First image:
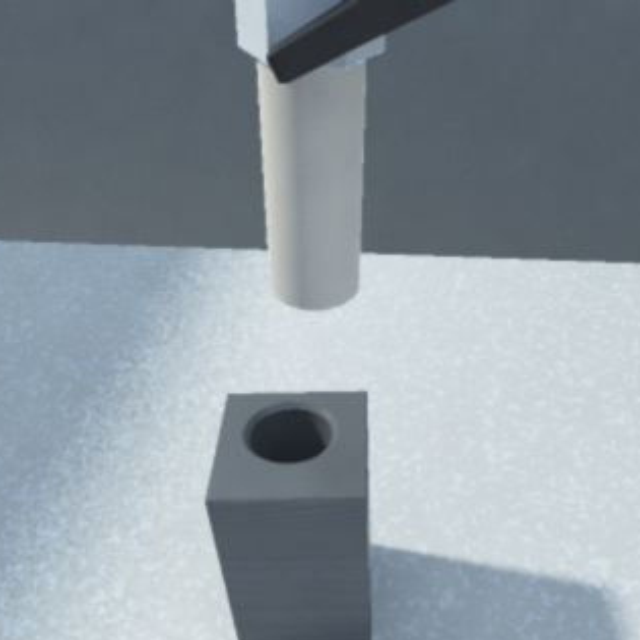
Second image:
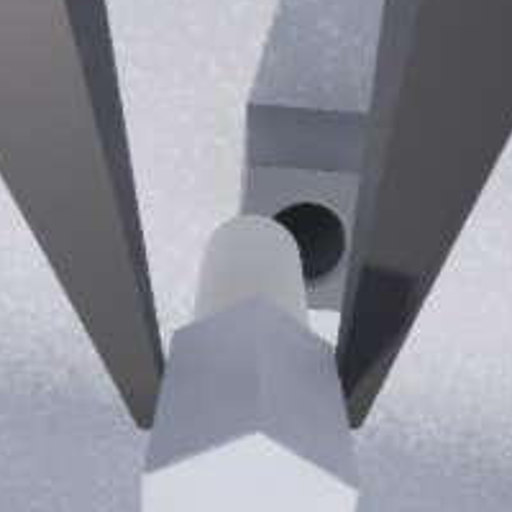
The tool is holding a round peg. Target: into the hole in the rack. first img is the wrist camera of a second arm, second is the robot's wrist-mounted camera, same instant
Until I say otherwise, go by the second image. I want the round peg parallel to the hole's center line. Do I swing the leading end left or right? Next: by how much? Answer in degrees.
0°
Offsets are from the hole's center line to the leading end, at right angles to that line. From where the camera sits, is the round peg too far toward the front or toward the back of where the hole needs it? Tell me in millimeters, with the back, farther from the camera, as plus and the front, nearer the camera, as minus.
-12.1 mm
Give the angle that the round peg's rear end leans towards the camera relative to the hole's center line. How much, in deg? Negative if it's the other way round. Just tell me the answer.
3
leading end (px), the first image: (314, 290)
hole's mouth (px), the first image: (290, 431)
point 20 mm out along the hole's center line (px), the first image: (284, 375)
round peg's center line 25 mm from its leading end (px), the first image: (313, 201)
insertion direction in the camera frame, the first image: [0.04, 0.72, 0.70]
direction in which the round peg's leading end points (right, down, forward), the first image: [-0.01, 0.73, 0.68]
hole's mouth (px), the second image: (305, 245)
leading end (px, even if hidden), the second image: (251, 262)
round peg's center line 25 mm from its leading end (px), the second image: (250, 301)
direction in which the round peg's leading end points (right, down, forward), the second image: [0.00, -0.55, 0.84]
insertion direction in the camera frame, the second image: [-0.01, -0.59, 0.80]
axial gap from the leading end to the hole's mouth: 0.0359 m
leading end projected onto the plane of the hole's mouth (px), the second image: (250, 211)
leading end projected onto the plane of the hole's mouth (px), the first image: (322, 394)
